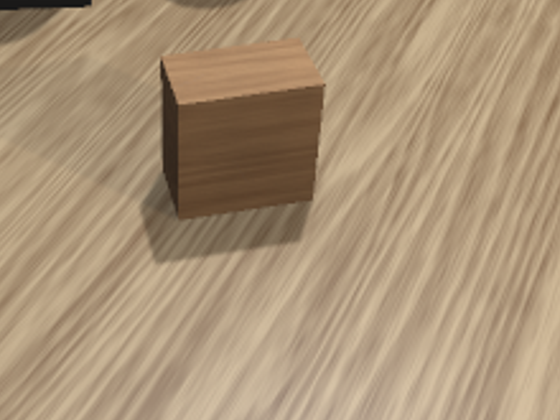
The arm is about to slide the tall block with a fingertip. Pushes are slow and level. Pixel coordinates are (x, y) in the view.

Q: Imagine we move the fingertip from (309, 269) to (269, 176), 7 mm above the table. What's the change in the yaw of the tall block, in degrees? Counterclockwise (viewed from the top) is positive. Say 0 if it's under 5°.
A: 19

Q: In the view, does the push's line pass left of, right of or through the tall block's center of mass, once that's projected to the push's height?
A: Right of it

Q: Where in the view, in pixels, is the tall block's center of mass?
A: (238, 129)
